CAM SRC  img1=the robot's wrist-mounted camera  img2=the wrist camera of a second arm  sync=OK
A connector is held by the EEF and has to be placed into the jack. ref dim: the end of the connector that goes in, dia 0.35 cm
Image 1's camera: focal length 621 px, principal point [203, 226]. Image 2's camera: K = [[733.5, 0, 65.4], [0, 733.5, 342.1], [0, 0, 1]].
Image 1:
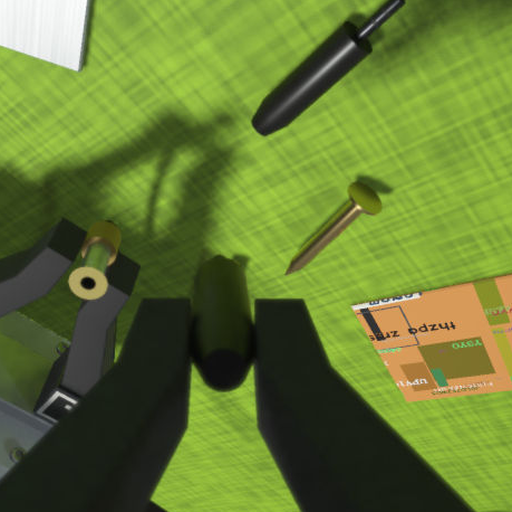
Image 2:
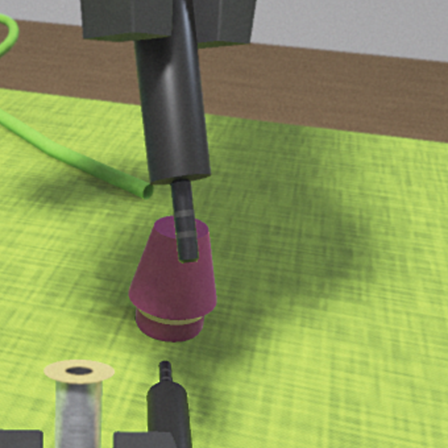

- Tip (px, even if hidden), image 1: [219, 261]
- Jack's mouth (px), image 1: [88, 283]
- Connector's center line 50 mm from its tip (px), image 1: [223, 363]
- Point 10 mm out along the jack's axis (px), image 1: [79, 307]
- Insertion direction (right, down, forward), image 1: [0.03, -0.47, 0.88]
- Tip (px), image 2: [189, 262]
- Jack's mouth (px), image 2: [79, 371]
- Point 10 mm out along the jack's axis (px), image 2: [80, 299]
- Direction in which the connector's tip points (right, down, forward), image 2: [0.12, 0.99, 0.08]
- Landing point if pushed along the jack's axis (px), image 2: [186, 317]
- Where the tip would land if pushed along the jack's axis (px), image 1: [219, 239]
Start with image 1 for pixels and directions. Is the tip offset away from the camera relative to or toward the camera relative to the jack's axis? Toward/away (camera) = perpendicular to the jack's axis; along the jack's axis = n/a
Toward
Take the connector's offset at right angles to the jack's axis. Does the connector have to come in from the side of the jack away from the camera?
No
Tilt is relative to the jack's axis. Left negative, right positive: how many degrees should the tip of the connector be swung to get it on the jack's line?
-2°
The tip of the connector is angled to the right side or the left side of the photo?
It is angled to the right side.
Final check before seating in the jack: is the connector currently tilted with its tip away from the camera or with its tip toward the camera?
It is tilted with its tip 14° away from the camera.
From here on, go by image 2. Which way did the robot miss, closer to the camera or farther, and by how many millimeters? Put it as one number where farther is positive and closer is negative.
+31 mm
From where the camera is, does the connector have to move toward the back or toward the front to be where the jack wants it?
front
